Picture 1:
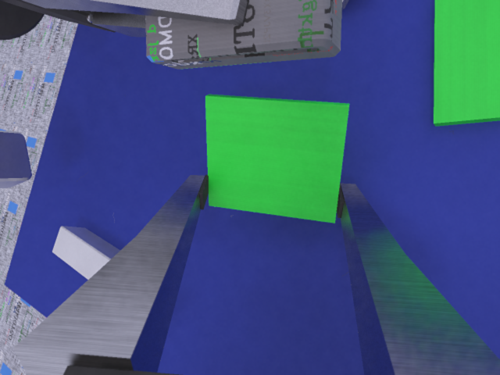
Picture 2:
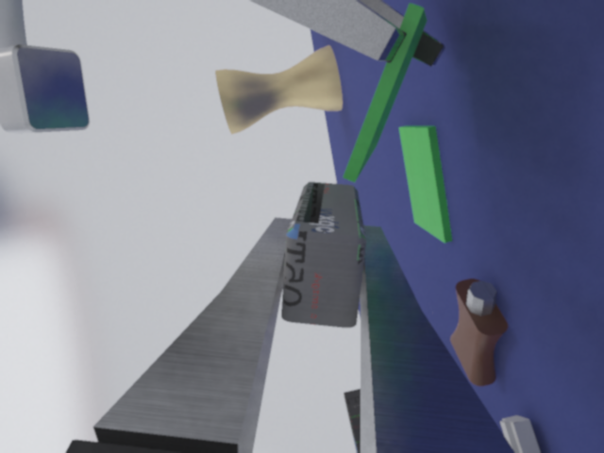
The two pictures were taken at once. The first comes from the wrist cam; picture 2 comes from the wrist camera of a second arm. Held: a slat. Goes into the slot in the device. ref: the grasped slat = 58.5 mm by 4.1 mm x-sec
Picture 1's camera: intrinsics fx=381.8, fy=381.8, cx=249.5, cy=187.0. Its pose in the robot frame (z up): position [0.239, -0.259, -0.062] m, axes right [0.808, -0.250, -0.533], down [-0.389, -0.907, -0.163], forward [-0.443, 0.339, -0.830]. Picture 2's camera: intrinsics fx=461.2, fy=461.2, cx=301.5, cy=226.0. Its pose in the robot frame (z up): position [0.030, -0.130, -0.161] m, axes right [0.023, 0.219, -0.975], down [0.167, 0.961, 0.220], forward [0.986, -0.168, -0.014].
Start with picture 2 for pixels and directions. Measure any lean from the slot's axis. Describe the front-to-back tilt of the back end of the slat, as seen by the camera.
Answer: Leaning toward the camera

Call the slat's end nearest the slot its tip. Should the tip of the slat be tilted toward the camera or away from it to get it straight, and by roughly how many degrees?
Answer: Toward the camera, 7°

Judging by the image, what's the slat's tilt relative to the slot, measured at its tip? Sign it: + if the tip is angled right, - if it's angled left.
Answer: -15°

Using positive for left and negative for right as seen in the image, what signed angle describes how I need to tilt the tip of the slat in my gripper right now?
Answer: -15°

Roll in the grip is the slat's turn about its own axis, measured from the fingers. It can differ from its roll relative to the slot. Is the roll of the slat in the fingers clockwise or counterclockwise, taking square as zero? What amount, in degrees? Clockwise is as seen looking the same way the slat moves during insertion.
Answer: Counterclockwise, 11 degrees

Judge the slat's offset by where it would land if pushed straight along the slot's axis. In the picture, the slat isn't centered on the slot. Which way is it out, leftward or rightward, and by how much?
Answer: Rightward, 15 mm

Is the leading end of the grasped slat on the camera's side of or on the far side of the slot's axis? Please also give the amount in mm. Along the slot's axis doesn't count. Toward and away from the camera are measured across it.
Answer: Far side, 8 mm

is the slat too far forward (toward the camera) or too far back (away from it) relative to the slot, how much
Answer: too far back, 8 mm

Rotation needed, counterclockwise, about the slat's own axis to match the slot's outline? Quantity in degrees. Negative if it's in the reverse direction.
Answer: 10
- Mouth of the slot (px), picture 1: [240, 56]
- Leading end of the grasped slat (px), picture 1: [275, 99]
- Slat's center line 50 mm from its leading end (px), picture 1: [270, 209]
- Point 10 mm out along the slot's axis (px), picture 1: [240, 84]
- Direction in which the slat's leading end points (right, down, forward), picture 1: [0.02, -0.91, -0.41]
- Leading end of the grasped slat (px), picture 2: [362, 159]
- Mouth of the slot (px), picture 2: [315, 199]
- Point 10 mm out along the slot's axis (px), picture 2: [317, 172]
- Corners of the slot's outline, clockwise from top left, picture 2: [313, 182], [324, 183], [318, 223], [302, 222]
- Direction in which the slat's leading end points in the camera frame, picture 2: [-0.31, 0.85, 0.42]
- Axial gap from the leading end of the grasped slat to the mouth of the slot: 15 mm
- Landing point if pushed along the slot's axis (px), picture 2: [357, 198]
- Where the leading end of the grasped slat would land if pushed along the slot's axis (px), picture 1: [275, 62]
